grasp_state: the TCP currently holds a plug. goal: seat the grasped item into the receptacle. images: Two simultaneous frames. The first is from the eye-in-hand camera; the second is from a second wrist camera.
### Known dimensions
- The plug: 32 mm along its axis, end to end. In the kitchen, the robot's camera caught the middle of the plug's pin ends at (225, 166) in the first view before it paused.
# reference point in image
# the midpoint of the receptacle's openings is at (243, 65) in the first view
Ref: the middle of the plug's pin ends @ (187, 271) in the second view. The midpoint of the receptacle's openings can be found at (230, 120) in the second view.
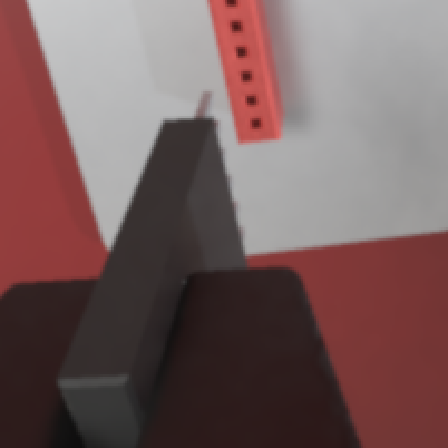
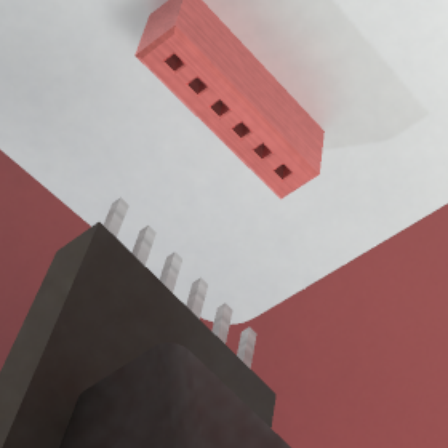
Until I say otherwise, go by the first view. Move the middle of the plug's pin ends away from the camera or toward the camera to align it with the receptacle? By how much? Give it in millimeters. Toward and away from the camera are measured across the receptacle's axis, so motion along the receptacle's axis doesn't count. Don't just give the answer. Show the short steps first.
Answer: The first view: leading end at (225, 166), receptacle at (243, 65)
The second view: leading end at (187, 271), receptacle at (230, 120)
Let g be the gap along the axis, d the offset away from the first view's camera, and s the offset to the right in the first view
s ≈ 0.2 mm
In the first view it looks 8.1 mm out along the axis: 0.37 g + 0.93 d = 8.1
In the second view it looks 10.5 mm out along the axis: 0.55 g - 0.71 d + 0.44 s = 10.5
Solving: g = 19.9 mm, d = 0.8 mm
So: Toward, 0.8 mm

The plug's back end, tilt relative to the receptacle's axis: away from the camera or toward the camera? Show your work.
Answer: Leading end at (225, 166)
10 mm back along its center line: (203, 242)
If it were straight, that would be at (211, 230)
The difference has a component of 13.6 px away from the camera
At about 11.94 px/mm, that's 13.6 / 11.94 = 1.1 mm
Its back end leans asin(1.1 / 10) = 6° that way, so its leading end points toward the camera
So: Away

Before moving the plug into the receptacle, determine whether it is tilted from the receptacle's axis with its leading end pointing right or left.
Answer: Right

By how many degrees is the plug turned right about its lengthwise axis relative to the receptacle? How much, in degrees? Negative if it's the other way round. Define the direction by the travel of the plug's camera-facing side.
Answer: 1

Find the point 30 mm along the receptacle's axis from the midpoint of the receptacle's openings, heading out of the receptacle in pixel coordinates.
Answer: (209, 222)

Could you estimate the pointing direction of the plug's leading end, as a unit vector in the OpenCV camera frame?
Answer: [-0.02, -0.59, 0.80]

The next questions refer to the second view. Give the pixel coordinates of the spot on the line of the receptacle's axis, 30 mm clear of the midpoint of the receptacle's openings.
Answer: (171, 385)

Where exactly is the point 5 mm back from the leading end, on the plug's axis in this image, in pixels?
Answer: (175, 313)

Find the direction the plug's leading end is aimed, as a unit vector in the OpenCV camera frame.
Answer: [-0.02, -0.59, 0.80]

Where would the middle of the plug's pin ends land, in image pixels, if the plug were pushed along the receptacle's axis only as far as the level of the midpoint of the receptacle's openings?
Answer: (224, 113)

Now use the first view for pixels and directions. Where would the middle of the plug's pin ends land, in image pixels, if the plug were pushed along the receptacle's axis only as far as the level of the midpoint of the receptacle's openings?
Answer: (244, 72)
